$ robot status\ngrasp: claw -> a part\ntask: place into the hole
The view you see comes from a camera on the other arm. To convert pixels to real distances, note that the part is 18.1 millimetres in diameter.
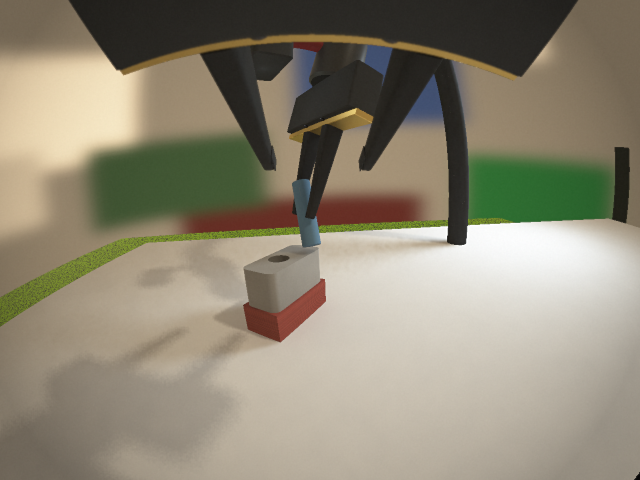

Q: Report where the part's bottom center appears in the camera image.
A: (311, 245)
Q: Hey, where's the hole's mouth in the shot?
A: (278, 258)
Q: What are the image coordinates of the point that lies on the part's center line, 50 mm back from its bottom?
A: (303, 195)
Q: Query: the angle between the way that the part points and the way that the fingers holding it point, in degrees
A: 27°
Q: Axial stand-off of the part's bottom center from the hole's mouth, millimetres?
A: 7.2 mm
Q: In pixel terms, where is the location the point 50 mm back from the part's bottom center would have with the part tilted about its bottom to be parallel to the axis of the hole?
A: (308, 192)
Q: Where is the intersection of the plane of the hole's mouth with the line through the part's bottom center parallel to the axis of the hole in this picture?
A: (312, 252)
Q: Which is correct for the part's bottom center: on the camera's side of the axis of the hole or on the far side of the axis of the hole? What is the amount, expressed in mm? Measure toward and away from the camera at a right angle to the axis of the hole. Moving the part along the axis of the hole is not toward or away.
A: Can't tell exactly from this view: probably between 9.0 mm to the far side and 21.0 mm to the far side. I'd look again from closer, or from another side.
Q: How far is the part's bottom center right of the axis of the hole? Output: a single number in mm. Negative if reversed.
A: 31.7
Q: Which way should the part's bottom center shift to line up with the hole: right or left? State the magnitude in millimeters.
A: left, 31.7 mm
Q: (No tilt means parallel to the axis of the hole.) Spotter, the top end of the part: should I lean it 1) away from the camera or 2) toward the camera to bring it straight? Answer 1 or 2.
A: 2
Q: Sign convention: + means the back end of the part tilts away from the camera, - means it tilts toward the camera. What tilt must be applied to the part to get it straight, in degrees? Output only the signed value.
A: -22
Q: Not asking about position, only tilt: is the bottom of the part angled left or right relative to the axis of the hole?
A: right
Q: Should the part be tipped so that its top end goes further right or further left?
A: right
